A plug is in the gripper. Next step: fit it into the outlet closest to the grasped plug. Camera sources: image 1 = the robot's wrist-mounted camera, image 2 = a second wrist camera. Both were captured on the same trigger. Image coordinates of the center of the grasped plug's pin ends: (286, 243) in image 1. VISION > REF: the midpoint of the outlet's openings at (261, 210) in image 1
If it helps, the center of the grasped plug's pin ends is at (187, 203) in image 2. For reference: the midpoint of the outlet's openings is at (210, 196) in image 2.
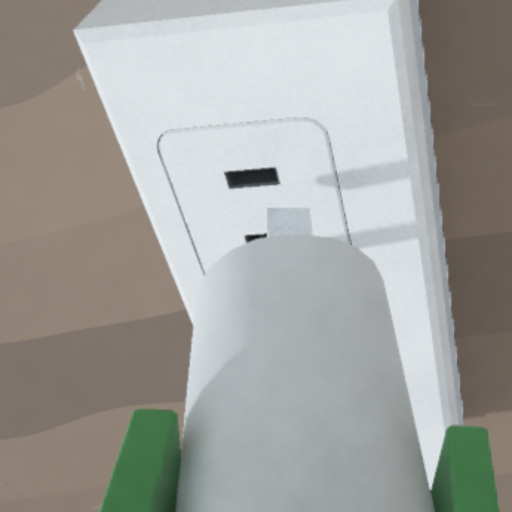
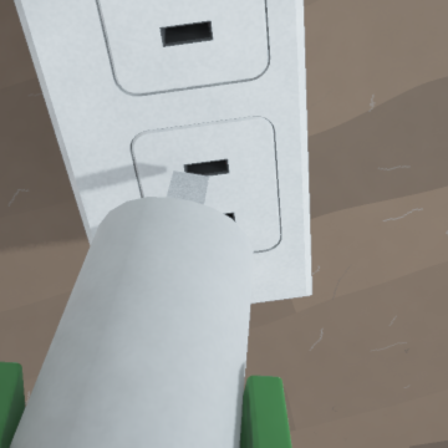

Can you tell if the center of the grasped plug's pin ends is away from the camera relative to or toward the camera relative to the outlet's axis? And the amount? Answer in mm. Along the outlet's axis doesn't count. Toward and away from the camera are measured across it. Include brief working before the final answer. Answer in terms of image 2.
Image 2: leading end at (187, 203), outlet at (210, 196)
Image 1: leading end at (286, 243), outlet at (261, 210)
Let g be the gap along the axis, d the offset away from image 2's camera, and s the offset to the right in image 2
s ≈ -4.3 mm
In image 2 it looks 0.8 mm out along the axis: 0.61 g + 0.79 d + 0.02 s = 0.8
In image 1 it looks 3.9 mm out along the axis: 0.64 g - 0.71 d + 0.28 s = 3.9
Solving: g = 5.0 mm, d = -2.7 mm
=> Toward, 2.7 mm

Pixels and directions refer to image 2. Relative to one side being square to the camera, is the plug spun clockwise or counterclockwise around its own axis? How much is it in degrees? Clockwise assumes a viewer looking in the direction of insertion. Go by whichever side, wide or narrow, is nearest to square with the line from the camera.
Counterclockwise, 4°

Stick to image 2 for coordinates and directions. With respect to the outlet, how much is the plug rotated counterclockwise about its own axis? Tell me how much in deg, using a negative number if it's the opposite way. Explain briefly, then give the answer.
Across its leading end, its midline runs from (170, 200) to (204, 206)
Matched to the outlet, that would run from (170, 203) to (204, 203)
So it's rolled about 14° clockwise
=> -14

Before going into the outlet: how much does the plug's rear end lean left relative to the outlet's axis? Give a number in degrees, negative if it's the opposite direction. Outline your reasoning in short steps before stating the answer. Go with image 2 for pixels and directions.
Leading end at (187, 203)
30 mm back along its center line: (156, 340)
If it were straight, that would be at (195, 338)
The difference has a component of 39.7 px left
At about 7.22 px/mm, that's 39.7 / 7.22 = 5.5 mm
Its rear end leans asin(5.5 / 30) = 11° that way, so its leading end points right
=> 11

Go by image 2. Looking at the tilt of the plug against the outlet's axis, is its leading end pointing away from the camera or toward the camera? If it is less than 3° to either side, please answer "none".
none

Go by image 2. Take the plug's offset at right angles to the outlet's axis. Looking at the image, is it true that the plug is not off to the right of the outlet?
Yes

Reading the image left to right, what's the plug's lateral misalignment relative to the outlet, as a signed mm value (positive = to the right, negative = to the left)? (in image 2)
-4.3 mm
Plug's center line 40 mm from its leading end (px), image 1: (300, 479)
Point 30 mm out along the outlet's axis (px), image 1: (219, 361)
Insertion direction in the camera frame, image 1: [0.01, -0.57, 0.82]
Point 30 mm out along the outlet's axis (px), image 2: (224, 319)
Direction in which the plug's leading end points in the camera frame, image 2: [0.12, -0.57, 0.81]
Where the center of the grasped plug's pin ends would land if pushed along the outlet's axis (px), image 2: (186, 186)
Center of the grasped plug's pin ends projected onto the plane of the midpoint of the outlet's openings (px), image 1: (291, 223)

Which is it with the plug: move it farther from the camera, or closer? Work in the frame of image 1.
Move it closer to the camera, 1.1 mm.

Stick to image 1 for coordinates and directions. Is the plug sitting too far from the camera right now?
Yes
